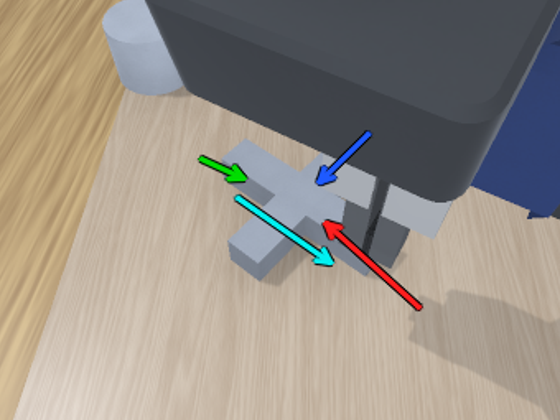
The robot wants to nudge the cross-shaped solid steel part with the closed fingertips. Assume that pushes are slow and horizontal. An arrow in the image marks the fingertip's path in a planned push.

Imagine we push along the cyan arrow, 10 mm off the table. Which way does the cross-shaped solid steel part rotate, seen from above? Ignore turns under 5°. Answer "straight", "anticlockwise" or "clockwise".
anticlockwise
